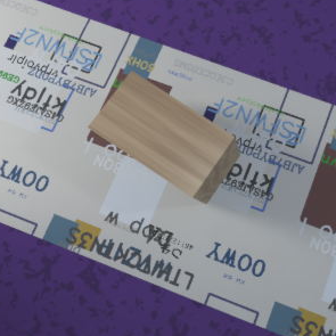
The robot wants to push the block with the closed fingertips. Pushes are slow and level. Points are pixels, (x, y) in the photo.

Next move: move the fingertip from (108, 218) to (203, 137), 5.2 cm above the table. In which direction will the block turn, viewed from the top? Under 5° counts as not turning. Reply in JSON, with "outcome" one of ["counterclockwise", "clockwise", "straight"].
{"outcome": "counterclockwise"}
